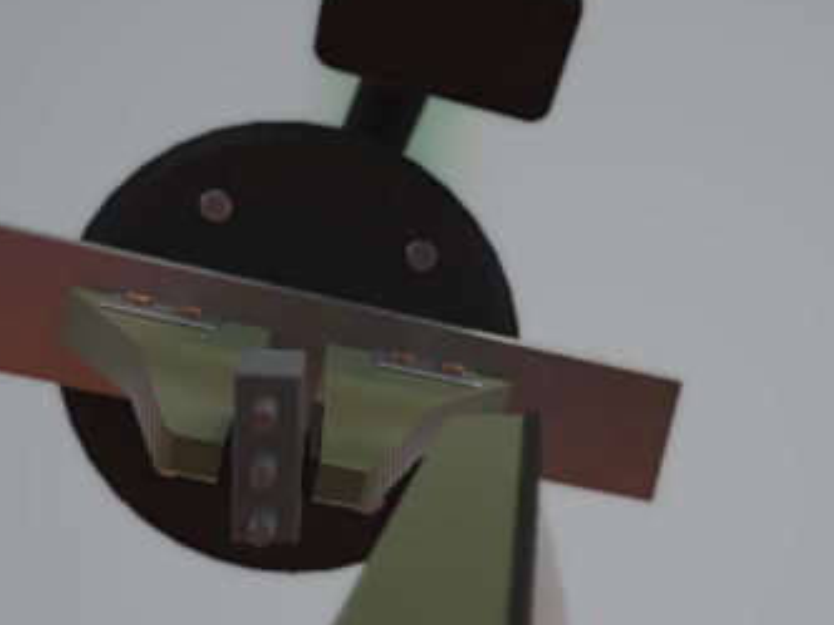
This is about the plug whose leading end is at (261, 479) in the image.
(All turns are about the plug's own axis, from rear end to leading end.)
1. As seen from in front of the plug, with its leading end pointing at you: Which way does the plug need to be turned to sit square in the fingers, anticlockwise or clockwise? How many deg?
9.7° clockwise
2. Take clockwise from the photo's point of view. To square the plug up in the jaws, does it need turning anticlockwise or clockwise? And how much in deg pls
9.7° clockwise
